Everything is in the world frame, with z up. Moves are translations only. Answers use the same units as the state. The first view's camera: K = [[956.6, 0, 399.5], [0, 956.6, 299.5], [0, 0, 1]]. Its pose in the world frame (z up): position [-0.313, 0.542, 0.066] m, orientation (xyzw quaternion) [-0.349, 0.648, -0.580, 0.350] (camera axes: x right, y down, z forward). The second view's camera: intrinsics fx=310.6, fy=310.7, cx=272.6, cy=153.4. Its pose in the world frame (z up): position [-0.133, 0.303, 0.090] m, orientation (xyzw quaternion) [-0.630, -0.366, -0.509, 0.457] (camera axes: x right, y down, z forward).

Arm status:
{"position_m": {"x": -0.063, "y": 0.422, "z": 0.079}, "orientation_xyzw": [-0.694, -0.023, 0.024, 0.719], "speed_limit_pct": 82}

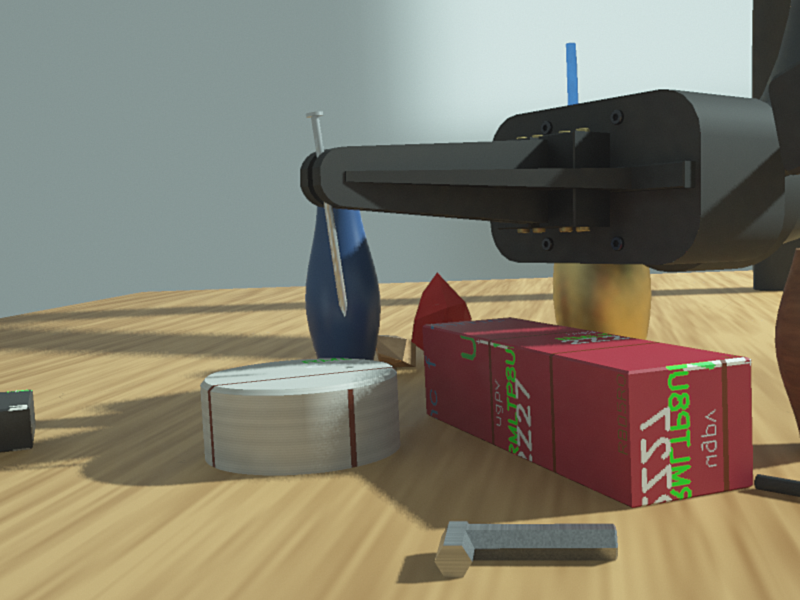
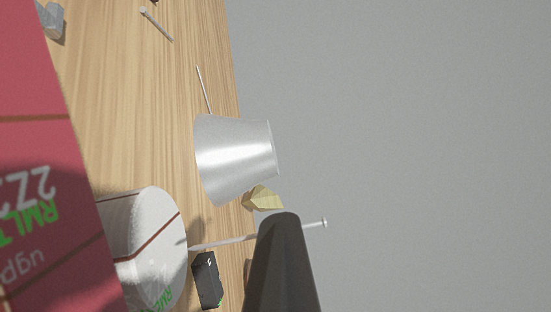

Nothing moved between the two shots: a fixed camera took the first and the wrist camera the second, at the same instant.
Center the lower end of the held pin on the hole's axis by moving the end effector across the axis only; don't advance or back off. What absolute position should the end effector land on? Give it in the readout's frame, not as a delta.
{"x": -0.061, "y": 0.421, "z": 0.079}
